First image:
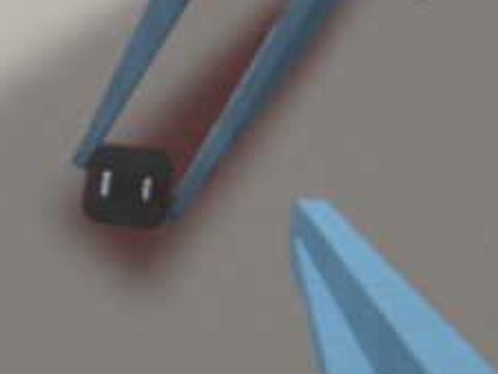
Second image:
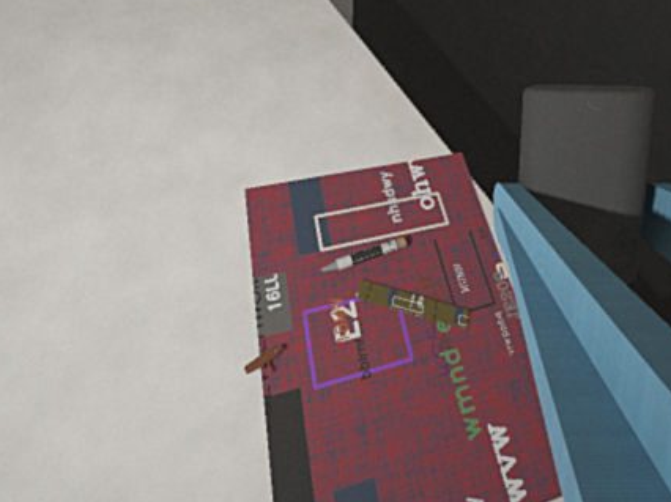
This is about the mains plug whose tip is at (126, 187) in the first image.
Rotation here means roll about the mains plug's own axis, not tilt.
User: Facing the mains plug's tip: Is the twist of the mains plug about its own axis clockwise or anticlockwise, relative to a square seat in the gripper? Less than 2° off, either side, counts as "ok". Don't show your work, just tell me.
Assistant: Anticlockwise
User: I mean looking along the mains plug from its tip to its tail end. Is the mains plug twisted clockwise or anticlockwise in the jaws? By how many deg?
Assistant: Anticlockwise, 24°
